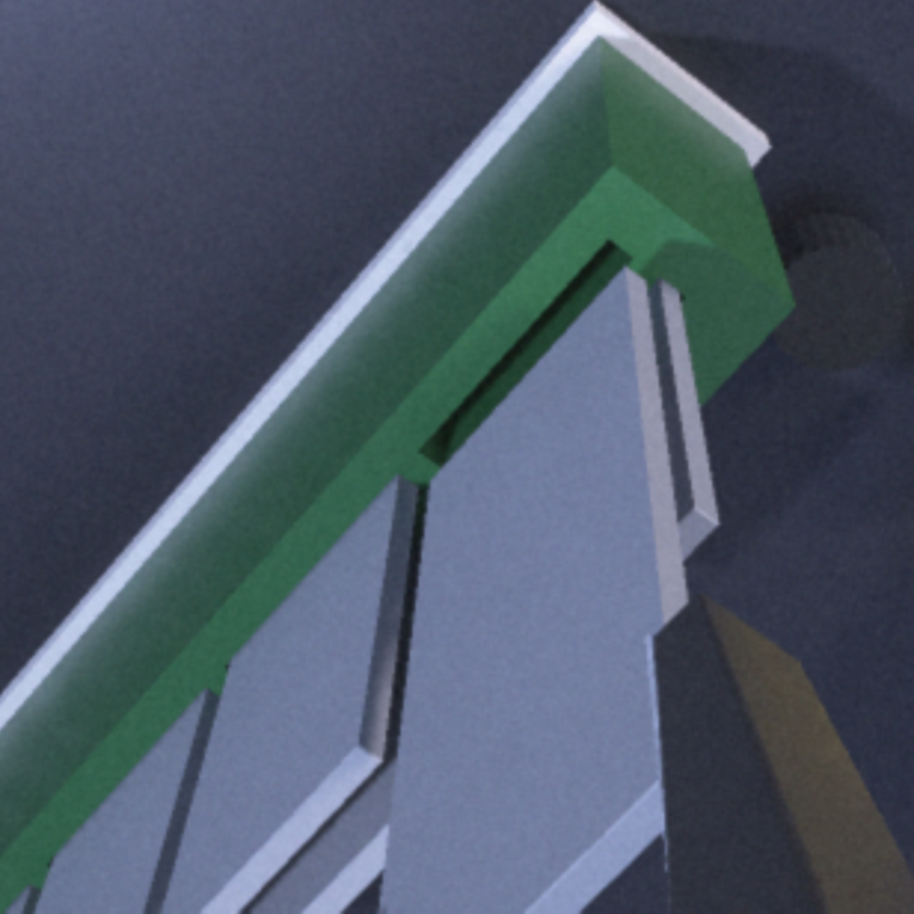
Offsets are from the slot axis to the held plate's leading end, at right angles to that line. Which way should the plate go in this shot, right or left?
It should go left.
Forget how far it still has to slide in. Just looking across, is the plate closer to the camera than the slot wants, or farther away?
closer
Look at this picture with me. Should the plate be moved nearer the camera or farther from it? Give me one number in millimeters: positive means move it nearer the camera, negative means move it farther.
-1 mm
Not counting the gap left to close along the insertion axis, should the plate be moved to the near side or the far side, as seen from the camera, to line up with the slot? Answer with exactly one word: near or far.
far
